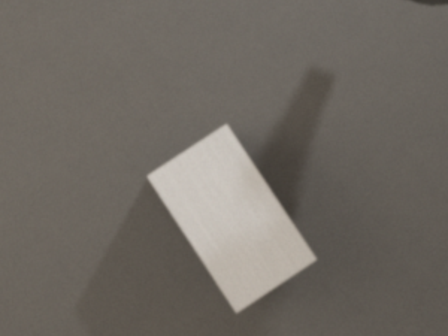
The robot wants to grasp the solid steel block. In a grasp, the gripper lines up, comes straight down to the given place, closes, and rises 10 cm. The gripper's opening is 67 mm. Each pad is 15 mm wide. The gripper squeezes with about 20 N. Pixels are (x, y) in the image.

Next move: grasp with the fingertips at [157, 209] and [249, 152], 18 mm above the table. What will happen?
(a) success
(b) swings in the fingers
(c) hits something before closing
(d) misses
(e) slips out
b
